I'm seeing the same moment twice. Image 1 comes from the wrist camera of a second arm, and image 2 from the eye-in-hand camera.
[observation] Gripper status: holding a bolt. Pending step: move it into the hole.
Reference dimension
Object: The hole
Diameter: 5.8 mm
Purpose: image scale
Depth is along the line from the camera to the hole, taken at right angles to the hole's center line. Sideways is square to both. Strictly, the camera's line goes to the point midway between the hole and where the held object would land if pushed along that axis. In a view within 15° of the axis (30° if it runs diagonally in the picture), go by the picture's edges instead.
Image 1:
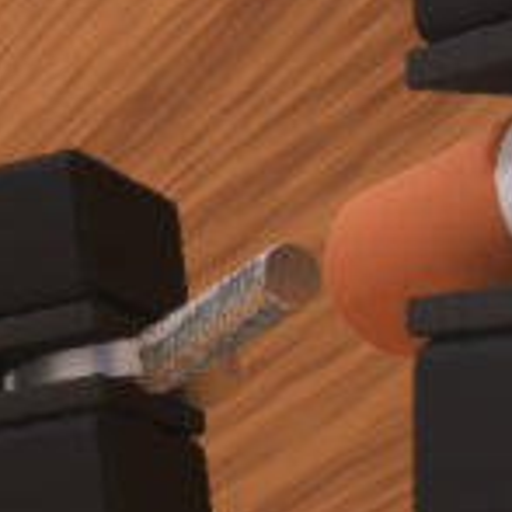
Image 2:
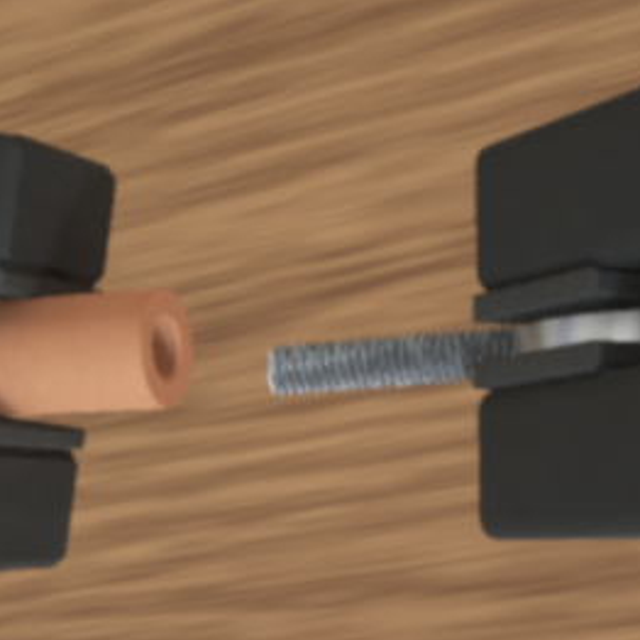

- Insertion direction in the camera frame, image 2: [-0.87, 0.00, 0.49]
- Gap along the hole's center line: 1.2 cm
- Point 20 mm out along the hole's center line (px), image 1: [244, 340]
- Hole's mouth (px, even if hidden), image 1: [400, 271]
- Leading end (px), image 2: [274, 370]
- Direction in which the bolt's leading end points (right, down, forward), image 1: [0.24, -0.19, -0.95]
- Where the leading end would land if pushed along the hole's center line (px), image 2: [163, 376]
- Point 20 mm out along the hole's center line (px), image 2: [364, 335]
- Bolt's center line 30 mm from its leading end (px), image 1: [129, 378]
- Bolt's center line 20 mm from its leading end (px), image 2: [491, 353]

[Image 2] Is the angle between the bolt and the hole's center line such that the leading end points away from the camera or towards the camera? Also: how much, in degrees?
Towards, 6°

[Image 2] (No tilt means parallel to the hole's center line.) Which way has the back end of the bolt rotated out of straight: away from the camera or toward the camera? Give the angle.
Away from the camera, 6°

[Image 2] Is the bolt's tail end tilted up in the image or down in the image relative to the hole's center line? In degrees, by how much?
Up, 1°
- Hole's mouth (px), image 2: [167, 348]

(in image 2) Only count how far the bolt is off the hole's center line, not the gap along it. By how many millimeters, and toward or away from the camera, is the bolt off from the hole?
1 mm toward the camera.

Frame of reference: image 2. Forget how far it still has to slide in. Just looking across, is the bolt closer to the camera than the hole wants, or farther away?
closer
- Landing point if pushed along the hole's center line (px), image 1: [384, 230]
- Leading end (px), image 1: [292, 274]

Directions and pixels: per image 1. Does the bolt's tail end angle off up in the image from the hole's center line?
No

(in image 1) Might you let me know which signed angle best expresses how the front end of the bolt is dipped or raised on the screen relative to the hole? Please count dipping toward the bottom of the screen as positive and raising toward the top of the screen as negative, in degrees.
-4°
